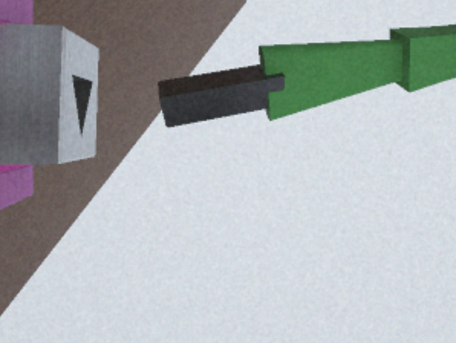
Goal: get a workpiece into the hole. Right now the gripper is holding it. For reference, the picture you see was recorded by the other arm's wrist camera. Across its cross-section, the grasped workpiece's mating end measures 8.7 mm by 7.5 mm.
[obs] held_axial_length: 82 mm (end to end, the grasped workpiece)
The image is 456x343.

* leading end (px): (160, 102)
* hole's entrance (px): (82, 98)
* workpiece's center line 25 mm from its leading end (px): (297, 78)
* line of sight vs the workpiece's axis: 88°
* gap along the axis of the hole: 11 mm
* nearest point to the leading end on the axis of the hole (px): (153, 98)
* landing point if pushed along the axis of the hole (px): (97, 102)
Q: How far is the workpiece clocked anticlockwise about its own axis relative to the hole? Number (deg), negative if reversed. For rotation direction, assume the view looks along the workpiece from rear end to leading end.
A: +25
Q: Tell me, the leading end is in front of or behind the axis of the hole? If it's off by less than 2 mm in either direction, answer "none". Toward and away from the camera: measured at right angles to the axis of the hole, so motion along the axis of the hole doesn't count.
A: behind
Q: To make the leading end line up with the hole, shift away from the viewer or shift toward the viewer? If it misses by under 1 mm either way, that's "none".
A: toward
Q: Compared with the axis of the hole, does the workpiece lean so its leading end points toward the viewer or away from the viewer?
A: toward
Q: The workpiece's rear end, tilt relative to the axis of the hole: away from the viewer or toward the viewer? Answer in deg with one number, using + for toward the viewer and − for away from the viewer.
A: -6
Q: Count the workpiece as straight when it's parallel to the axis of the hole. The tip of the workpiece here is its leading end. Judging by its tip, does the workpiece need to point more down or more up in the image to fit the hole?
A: up
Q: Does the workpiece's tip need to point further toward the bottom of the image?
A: No
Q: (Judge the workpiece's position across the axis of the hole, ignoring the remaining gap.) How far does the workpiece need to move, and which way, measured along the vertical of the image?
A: 1 mm toward the top
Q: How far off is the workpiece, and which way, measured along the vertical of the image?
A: 1 mm toward the bottom
